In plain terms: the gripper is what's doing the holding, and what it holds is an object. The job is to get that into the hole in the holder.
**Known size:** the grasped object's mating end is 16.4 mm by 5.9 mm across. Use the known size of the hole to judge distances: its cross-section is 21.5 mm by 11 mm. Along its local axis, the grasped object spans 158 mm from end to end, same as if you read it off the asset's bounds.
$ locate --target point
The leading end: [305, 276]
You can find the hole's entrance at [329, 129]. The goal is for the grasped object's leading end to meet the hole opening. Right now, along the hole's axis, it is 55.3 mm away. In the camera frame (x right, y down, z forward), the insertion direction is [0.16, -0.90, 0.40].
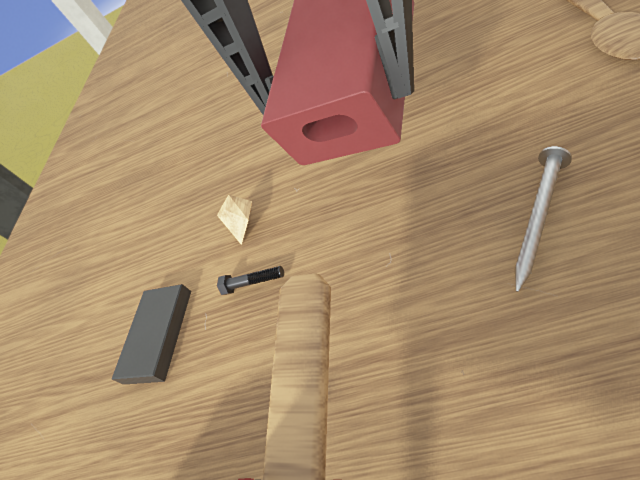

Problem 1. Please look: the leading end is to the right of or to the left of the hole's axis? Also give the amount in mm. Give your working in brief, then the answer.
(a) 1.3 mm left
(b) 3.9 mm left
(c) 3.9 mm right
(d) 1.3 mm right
Leading end at [305, 276], hole at [329, 129]
Gap along the axis ≈ 55.3 mm
Pushed straight in, it lands at [331, 132]
Its miss has a component of 3.5 px to the right
Scale that way ≈ 2.79 px/mm
Offset = 3.5 / 2.79 = 1.3 mm
Answer: d

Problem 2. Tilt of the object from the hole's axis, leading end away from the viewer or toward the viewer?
away

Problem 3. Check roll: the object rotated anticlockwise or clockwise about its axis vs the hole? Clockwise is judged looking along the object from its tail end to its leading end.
clockwise

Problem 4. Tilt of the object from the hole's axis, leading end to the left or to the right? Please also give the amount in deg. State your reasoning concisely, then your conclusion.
Leading end at [305, 276]
50 mm back along its center line: [294, 457]
If it were straight, that would be at [273, 455]
The difference has a component of 21.1 px to the right
At about 3.86 px/mm, that's 21.1 / 3.86 = 5.5 mm
Its tail end leans asin(5.5 / 50) = 6° that way, so its leading end points to the left
Answer: left, 6°

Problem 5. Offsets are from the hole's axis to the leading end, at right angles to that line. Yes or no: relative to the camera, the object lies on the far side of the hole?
Yes
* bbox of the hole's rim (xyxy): [301, 114, 357, 141]
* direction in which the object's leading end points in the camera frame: [0.04, -0.88, 0.47]
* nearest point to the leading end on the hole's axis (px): [302, 274]
